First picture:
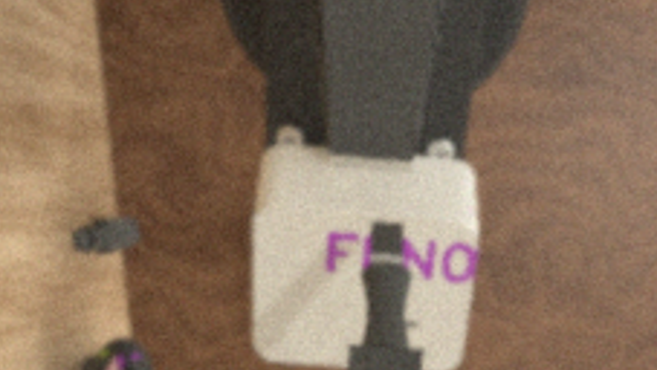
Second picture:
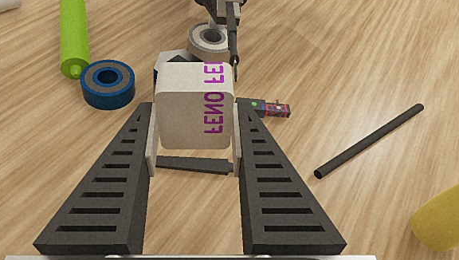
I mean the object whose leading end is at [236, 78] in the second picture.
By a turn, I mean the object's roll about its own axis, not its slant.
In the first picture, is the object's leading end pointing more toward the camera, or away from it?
Away
